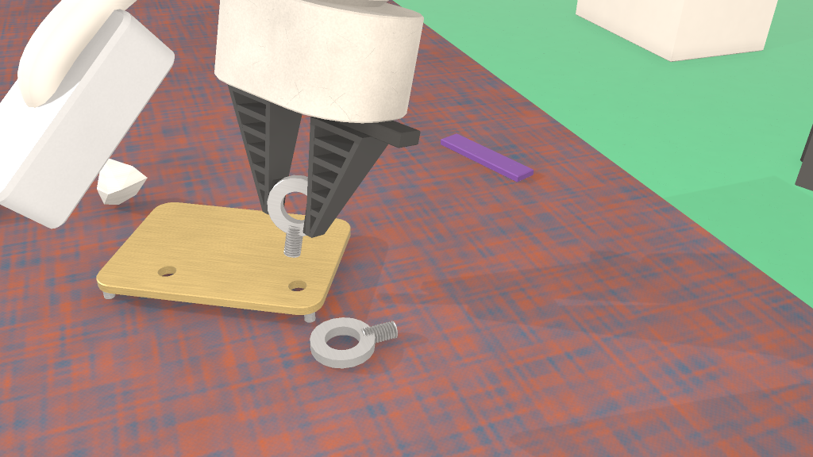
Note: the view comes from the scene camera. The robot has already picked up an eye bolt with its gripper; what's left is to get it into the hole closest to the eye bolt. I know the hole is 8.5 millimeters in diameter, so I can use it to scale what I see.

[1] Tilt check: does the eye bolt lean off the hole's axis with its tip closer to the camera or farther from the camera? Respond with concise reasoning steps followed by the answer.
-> If it were straight, the eye bolt would be seen about 56° from end-on
It's seen about 65° from end-on
Its rear end leans 65 - 56 = 9° farther from the camera, so its tip points closer to the camera
=> Closer
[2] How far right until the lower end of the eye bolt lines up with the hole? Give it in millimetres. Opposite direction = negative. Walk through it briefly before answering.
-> Tip at (292, 254), hole at (297, 285)
Gap along the axis ≈ 11.3 mm
Pushed straight in, it lands at (293, 273)
Its miss has a component of 3.3 px left
Scale that way ≈ 2.17 px/mm
Offset = 3.3 / 2.17 = 1.5 mm
=> +1.5
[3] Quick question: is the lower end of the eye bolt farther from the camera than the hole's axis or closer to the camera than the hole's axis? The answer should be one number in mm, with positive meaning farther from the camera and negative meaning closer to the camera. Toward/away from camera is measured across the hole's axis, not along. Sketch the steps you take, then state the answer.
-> Tip at (292, 254), hole at (297, 285)
Gap along the axis ≈ 11.3 mm
Pushed straight in, it lands at (293, 273)
Its miss has a component of 12.1 px farther from the camera
Scale that way ≈ 1.26 px/mm
Offset = 12.1 / 1.26 = 9.6 mm
=> +9.6
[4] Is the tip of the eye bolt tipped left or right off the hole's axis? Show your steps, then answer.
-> Tip at (292, 254)
30 mm back along its center line: (300, 194)
If it were straight, that would be at (288, 198)
The difference has a component of 12.2 px right
At about 2.27 px/mm, that's 12.2 / 2.27 = 5.4 mm
Its rear end leans asin(5.4 / 30) = 10° that way, so its tip points left
=> Left
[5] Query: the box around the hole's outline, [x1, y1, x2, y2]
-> [288, 280, 306, 291]
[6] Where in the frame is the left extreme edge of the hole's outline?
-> (288, 286)
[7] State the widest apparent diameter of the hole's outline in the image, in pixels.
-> 19
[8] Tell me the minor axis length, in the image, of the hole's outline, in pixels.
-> 11
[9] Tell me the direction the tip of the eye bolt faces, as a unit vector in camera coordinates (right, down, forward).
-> [-0.18, 0.91, 0.37]
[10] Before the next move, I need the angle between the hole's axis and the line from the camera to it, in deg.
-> 53
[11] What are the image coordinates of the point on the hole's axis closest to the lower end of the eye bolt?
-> (296, 265)
